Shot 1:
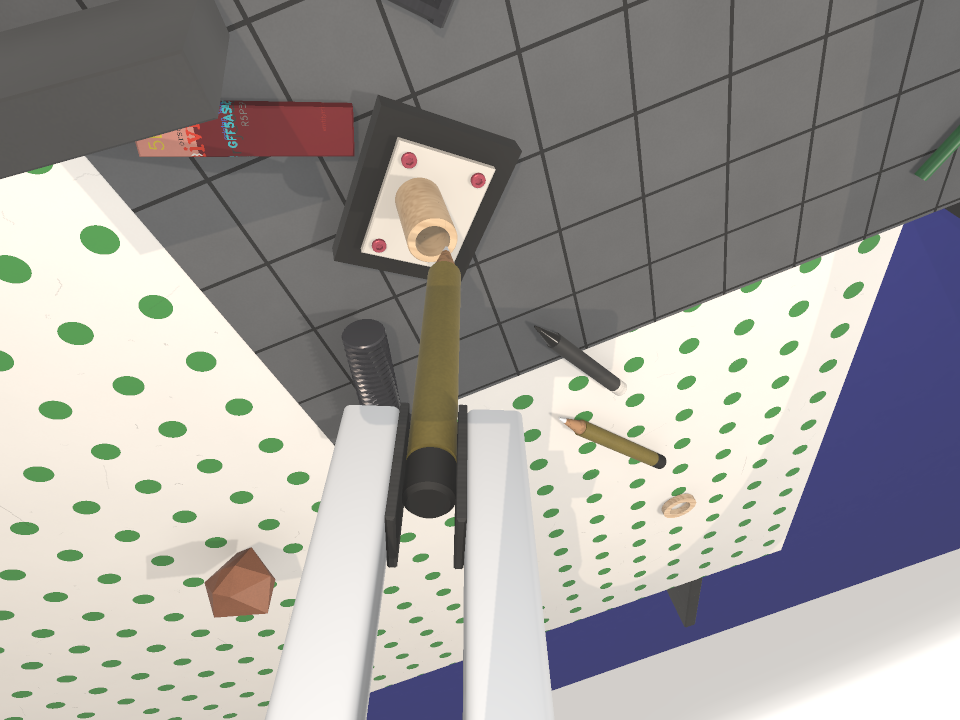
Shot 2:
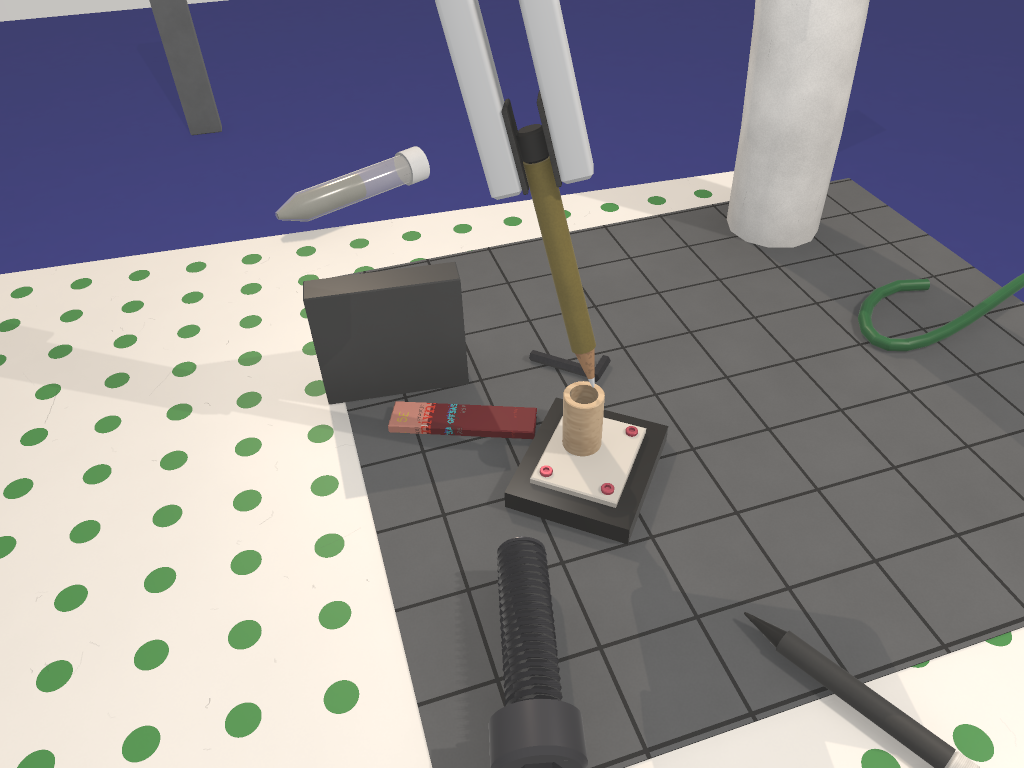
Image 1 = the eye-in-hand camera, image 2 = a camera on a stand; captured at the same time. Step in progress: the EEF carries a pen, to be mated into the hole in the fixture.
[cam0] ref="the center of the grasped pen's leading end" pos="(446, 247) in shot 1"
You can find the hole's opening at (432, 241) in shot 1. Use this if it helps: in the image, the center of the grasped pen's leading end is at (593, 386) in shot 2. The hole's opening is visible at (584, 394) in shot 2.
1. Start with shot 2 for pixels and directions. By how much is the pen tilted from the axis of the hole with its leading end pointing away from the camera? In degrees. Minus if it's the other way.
-7
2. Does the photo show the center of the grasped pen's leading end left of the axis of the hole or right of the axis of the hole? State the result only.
Right
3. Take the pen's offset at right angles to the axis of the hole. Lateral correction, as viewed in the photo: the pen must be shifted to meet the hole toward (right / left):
Left
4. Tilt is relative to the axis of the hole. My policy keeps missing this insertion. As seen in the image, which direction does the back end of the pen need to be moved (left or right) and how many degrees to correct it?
Right, 14 degrees
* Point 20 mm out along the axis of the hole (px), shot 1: (444, 275)
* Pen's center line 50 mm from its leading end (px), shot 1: (440, 327)
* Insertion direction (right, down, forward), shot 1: [-0.24, -0.68, 0.69]
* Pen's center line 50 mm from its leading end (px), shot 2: (567, 283)
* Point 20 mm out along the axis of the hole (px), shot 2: (585, 358)
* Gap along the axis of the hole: 4.4 mm
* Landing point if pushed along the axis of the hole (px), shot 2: (593, 394)
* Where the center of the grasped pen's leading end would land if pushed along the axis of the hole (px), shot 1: (443, 240)
